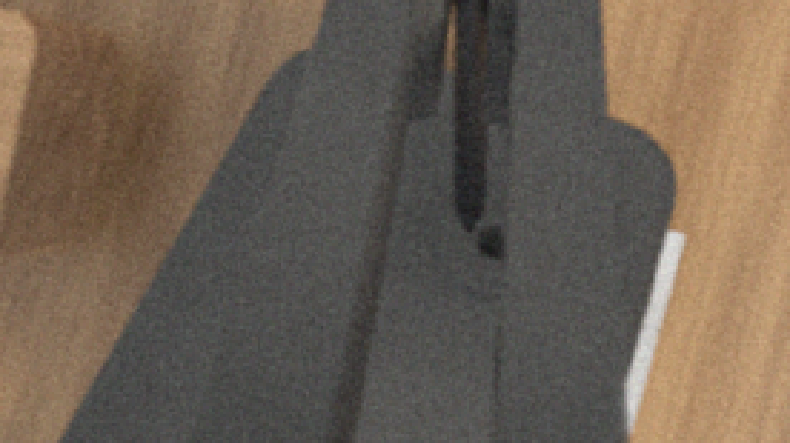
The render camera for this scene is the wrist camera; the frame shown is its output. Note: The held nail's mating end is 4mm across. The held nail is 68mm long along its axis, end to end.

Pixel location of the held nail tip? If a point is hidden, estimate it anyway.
(469, 233)
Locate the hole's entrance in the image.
(496, 239)
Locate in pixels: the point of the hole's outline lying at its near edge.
(495, 256)
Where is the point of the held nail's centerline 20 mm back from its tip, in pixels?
(470, 138)
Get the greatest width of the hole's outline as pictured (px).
39 px
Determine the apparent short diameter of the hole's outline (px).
33 px
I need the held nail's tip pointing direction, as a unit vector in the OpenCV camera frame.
[-0.01, 0.69, 0.72]
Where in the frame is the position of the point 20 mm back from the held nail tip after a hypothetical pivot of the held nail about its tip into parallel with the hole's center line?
(474, 139)
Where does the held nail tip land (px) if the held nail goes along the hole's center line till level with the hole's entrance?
(468, 243)
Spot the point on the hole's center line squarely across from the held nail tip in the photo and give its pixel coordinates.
(497, 229)
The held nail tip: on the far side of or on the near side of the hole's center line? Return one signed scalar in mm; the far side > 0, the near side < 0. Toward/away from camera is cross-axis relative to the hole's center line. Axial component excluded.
-0.9
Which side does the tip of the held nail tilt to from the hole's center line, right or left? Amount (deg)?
right, 1°
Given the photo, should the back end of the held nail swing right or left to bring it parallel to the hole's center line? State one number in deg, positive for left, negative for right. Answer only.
-1
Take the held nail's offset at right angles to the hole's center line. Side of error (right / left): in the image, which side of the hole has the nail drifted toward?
Left
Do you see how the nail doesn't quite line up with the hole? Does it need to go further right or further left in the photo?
It needs to go further right.
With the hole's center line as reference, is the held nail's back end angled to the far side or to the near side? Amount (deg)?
0°
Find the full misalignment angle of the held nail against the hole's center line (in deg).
1°
